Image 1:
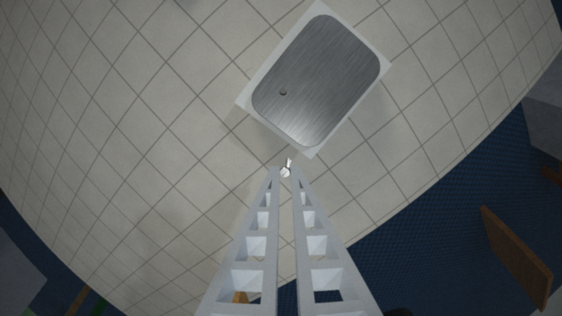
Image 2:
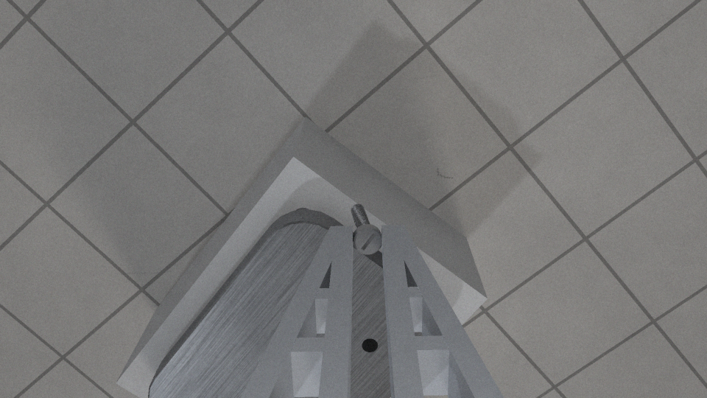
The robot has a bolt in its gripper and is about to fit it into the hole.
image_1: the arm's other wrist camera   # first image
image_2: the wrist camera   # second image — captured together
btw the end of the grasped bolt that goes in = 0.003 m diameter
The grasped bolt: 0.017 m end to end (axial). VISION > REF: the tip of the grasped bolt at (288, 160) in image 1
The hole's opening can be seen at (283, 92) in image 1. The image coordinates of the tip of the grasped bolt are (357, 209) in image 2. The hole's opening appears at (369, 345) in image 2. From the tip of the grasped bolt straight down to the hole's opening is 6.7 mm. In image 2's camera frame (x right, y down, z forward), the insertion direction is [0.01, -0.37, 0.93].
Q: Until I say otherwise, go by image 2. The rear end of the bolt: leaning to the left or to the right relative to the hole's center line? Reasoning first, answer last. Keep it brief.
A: Tip at (357, 209)
10 mm back along its center line: (363, 227)
If it were straight, that would be at (357, 228)
The difference has a component of 6.2 px to the right
At about 4.94 px/mm, that's 6.2 / 4.94 = 1.3 mm
Its rear end leans asin(1.3 / 10) = 7° that way, so its tip points to the left
Answer: Right
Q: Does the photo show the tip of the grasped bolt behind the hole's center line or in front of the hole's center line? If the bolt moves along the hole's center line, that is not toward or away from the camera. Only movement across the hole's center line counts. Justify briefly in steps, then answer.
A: Tip at (357, 209), hole at (369, 345)
Gap along the axis ≈ 6.7 mm
Pushed straight in, it lands at (357, 198)
Its miss has a component of 146.6 px toward the viewer
Scale that way ≈ 3.79 px/mm
Offset = 146.6 / 3.79 = 38.7 mm
Answer: In front
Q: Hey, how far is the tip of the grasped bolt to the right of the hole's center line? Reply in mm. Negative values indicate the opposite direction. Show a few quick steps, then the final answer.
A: Tip at (357, 209), hole at (369, 345)
Gap along the axis ≈ 6.7 mm
Pushed straight in, it lands at (357, 198)
Its miss has a component of 10.6 px to the left
Scale that way ≈ 4.25 px/mm
Offset = 10.6 / 4.25 = 2.5 mm
Answer: -2.5
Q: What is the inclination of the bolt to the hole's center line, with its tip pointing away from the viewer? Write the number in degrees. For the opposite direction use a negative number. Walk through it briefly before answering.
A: If it were straight, the bolt would be seen about 22° from end-on
It's seen about 22° from end-on
Its rear end leans 22 - 22 = 0°
Answer: 0
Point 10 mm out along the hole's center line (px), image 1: (283, 94)
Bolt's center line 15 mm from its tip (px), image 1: (285, 171)
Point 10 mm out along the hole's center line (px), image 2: (370, 369)
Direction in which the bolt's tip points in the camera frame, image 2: [-0.12, -0.35, 0.93]
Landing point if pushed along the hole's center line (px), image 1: (288, 156)
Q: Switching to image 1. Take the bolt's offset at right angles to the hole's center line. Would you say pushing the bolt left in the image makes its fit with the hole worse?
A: No
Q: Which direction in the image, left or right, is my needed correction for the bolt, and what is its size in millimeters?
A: Left, 3.0 mm
